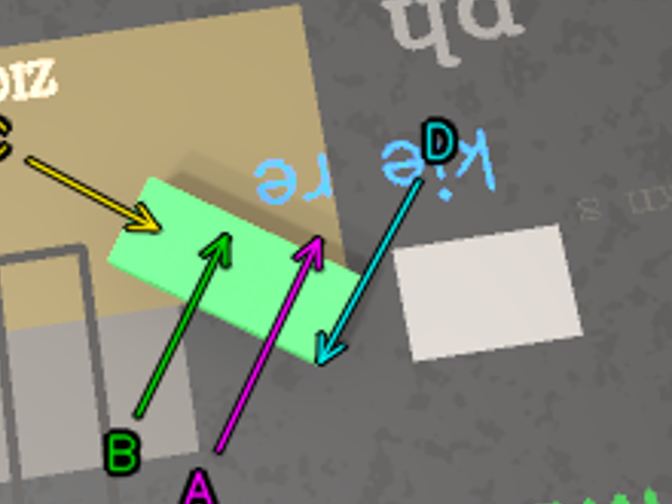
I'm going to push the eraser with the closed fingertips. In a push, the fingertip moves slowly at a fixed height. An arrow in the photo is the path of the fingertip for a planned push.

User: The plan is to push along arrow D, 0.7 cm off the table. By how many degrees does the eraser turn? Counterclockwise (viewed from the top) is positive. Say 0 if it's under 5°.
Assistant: -49
